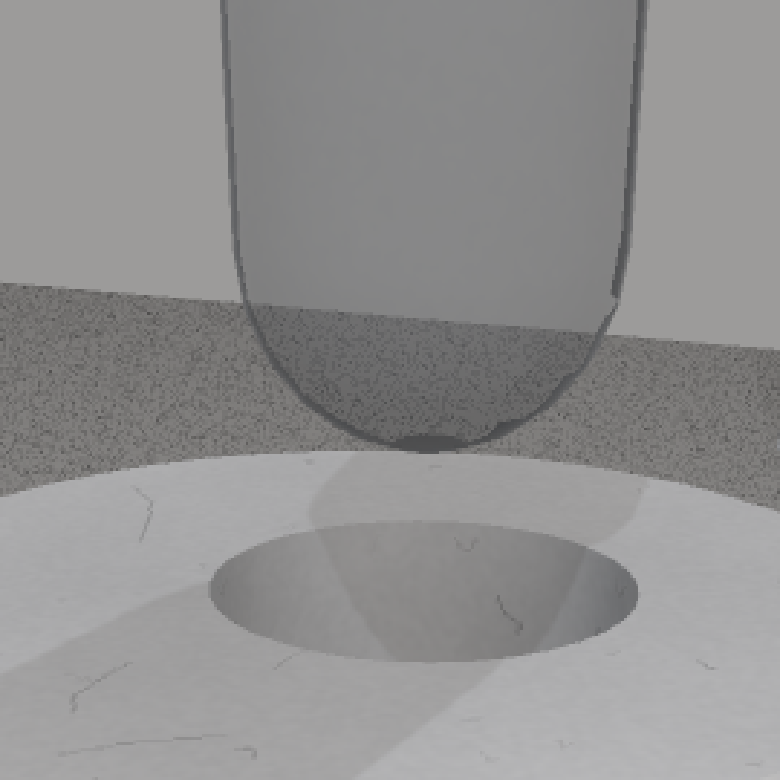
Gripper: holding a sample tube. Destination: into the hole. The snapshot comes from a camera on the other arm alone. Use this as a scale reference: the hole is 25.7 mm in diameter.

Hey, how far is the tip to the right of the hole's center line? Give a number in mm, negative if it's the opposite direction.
0.2
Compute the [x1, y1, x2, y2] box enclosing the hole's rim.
[209, 521, 639, 661]
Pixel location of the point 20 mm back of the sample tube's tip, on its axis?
[432, 51]
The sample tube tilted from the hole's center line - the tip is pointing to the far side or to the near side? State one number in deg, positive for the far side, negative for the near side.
0
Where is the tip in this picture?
[428, 443]
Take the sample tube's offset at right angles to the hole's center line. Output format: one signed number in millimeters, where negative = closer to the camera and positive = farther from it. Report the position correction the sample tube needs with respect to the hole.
-3.2
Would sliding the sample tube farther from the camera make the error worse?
Yes
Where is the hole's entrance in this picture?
[423, 583]
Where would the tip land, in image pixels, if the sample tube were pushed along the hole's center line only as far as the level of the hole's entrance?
[426, 566]
